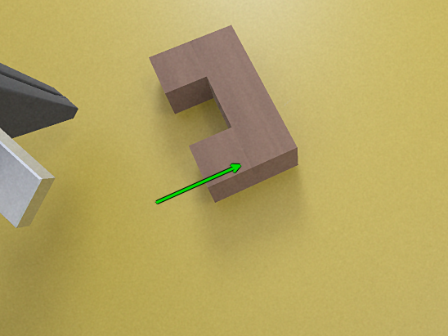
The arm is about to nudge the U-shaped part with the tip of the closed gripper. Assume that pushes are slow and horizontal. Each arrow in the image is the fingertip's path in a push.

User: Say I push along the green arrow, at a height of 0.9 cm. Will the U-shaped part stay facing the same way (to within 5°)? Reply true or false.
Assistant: false
